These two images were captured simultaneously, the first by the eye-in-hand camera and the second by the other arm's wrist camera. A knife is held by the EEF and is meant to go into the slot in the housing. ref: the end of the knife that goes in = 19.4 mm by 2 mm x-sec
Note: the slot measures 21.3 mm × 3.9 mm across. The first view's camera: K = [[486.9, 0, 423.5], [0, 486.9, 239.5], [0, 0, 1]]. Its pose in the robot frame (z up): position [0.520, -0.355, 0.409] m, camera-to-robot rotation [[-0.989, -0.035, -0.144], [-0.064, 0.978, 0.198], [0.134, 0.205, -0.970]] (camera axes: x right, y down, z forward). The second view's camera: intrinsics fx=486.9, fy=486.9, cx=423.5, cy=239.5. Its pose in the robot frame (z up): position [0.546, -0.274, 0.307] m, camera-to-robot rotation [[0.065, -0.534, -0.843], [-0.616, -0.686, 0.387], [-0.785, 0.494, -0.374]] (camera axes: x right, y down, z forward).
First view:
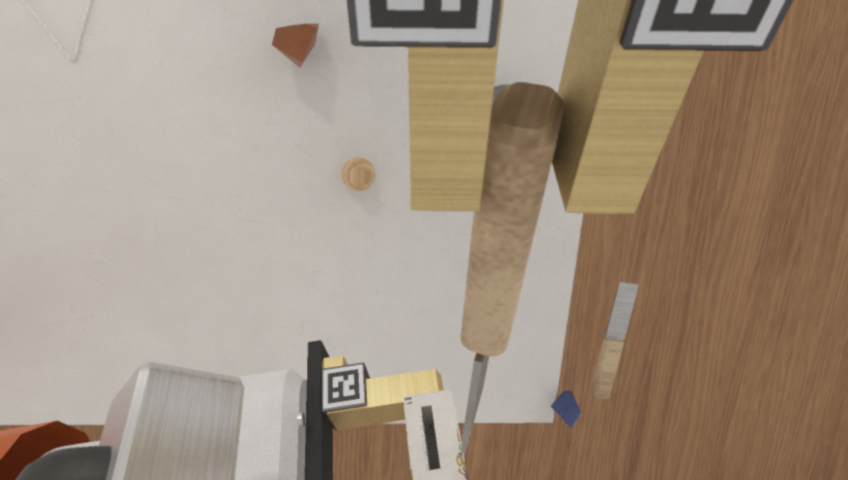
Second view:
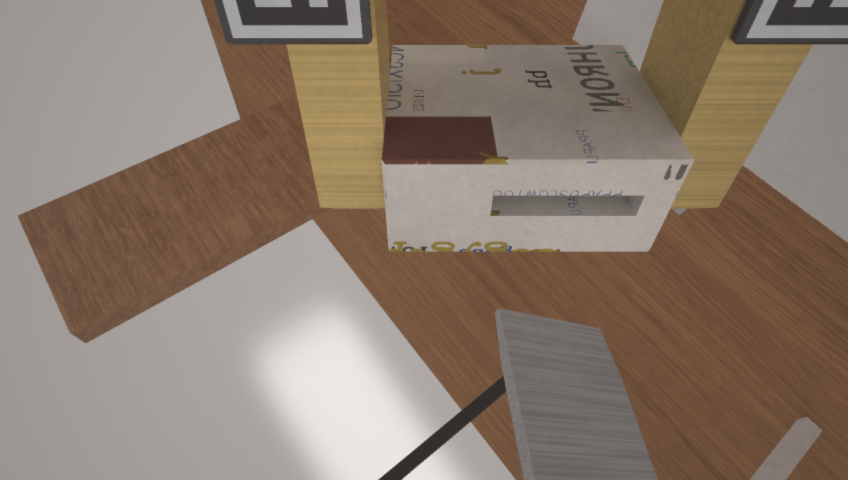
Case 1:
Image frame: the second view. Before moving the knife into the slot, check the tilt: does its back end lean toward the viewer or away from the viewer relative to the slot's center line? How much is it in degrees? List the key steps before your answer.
Tip at (549, 320)
10 mm back along its center line: (567, 384)
If it were straight, that would be at (562, 382)
The difference has a component of 3.5 px away from the viewer
At about 3.47 px/mm, that's 3.5 / 3.47 = 1.0 mm
Its back end leans asin(1.0 / 10) = 6° that way, so its tip points toward the viewer
So: away, 6 degrees
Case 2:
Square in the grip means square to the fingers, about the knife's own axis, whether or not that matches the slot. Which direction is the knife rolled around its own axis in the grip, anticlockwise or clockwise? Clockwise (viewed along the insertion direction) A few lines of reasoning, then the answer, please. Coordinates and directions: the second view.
Across its tip, its midline runs from (496, 309) to (597, 329)
Square in the fingers, that would run from (488, 320) to (608, 320)
So it's rolled about 18° clockwise
So: clockwise
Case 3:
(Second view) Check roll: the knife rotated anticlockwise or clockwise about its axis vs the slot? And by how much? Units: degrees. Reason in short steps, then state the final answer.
Across its tip, its midline runs from (496, 309) to (597, 329)
Matched to the slot, that would run from (487, 324) to (611, 315)
So it's rolled about 26° clockwise
So: clockwise, 26 degrees
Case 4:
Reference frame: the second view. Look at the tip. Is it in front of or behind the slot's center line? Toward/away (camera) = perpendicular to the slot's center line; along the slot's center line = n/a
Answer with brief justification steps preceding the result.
The second view: tip at (549, 320), slot at (565, 205)
The first view: tip at (470, 425), slot at (430, 436)
Let g be the gap along the axis, d the offset away from the second view's camera, and s the offset to the right in the second view
s ≈ -6.2 mm
In the second view it looks 15.7 mm out along the axis: 0.7 g + 0.71 d + 0.04 s = 15.7
In the first view it looks 13.5 mm across the axis (right is positive): 0.95 d - 0.31 s = 13.5
Solving: g = 10.4 mm, d = 12.2 mm
So: behind
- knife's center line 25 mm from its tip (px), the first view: (477, 388)
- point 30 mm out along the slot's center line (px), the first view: (425, 404)
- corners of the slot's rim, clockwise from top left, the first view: (420, 406), (431, 404), (440, 468), (428, 470)
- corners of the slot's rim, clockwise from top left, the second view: (492, 195), (644, 195), (636, 215), (490, 215)
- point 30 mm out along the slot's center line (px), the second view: (625, 406)
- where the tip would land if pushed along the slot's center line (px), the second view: (538, 267)
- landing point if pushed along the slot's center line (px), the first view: (470, 435)
